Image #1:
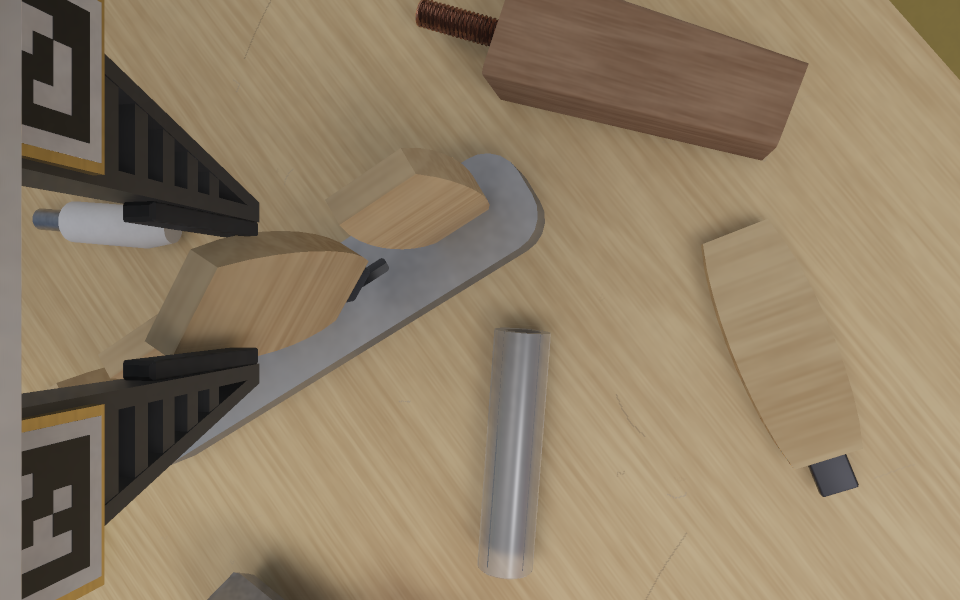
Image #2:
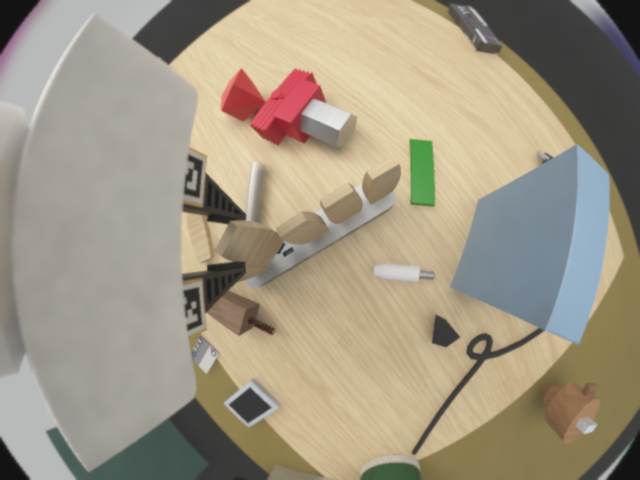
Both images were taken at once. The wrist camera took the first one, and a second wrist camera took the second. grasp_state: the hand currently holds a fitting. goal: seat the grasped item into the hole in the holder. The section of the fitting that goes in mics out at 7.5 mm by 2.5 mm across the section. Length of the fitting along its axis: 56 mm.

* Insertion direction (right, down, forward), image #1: [0.22, -0.03, 0.98]
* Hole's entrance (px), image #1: [371, 272]
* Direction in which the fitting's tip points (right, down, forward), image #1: [0.21, -0.07, 0.97]
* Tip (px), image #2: [281, 248]
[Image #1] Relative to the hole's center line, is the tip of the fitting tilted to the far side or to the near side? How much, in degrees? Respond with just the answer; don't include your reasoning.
0°
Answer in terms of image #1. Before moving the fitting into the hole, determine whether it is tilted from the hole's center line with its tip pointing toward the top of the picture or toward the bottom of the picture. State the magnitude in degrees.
Up, 2°
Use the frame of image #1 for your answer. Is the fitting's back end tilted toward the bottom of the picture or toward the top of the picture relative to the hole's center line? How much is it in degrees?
Down, 2°
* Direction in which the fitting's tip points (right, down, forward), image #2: [0.23, 0.07, 0.97]
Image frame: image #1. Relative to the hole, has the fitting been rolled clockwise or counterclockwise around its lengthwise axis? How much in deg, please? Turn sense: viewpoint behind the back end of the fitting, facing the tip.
Counterclockwise, 28°
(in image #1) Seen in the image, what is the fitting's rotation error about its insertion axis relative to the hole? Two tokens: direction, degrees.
anticlockwise 28
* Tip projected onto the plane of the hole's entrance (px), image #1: [375, 283]
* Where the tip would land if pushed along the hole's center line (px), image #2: [286, 248]
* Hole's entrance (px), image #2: [288, 252]
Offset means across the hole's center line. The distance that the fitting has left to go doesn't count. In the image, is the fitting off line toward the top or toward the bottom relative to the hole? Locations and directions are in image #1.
Toward the bottom
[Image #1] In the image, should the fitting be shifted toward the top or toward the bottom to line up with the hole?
Toward the top
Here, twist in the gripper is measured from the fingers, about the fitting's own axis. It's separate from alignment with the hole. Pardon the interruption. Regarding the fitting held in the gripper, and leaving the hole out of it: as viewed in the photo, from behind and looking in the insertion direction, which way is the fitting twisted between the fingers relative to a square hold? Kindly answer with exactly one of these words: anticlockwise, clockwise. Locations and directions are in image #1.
clockwise
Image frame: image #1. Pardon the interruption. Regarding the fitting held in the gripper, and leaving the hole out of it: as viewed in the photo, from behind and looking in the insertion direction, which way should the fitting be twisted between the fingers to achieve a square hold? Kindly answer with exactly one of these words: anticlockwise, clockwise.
anticlockwise
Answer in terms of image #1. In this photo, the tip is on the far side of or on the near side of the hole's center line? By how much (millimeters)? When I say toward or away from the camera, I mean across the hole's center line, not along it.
Near side, 0.9 mm
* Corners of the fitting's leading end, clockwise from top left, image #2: [282, 241], [285, 244], [279, 254], [276, 252]
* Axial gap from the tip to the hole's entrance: 9.8 mm
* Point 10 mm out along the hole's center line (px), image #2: [282, 251]
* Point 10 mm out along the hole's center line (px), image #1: [353, 272]
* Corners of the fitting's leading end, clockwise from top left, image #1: [361, 264], [371, 271], [354, 302], [344, 295]
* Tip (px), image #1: [357, 283]
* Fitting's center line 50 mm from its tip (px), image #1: [211, 301]
